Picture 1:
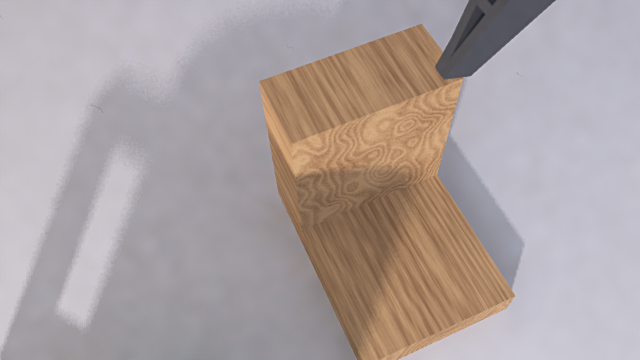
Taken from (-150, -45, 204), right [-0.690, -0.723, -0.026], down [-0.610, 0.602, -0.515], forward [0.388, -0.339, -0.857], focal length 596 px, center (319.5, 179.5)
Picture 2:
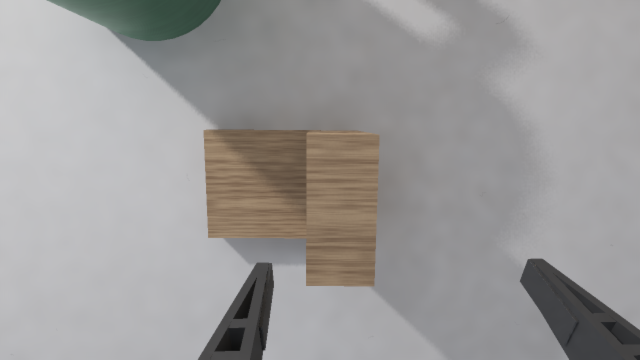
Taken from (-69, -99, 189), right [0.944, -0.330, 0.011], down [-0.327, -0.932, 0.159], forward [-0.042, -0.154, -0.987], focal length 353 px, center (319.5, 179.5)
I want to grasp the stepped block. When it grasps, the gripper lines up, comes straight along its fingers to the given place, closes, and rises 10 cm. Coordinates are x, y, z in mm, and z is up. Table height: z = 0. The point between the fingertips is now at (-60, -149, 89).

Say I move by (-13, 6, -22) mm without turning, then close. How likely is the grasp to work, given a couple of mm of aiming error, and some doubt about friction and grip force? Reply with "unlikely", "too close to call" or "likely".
too close to call

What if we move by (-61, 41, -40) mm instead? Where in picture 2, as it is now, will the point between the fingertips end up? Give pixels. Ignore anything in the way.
(200, 186)

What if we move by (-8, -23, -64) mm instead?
(366, 264)
